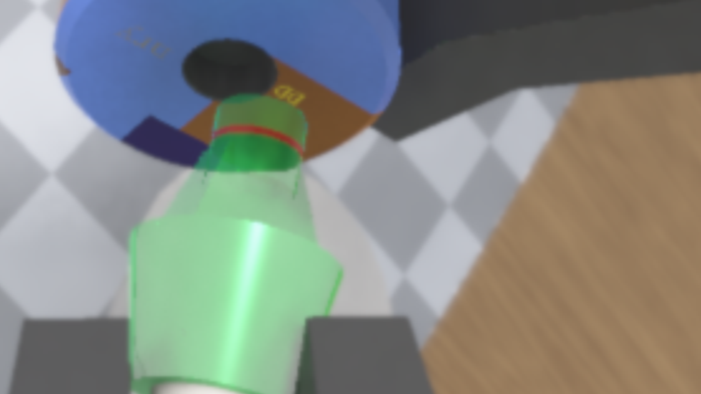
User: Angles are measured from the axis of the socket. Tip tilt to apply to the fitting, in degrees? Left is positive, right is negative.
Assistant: +6.8°

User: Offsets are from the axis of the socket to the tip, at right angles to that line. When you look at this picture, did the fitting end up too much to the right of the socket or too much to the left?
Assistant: right

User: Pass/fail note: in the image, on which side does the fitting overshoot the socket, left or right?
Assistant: Right

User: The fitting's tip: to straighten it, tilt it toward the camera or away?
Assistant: Away, by 15.2°.
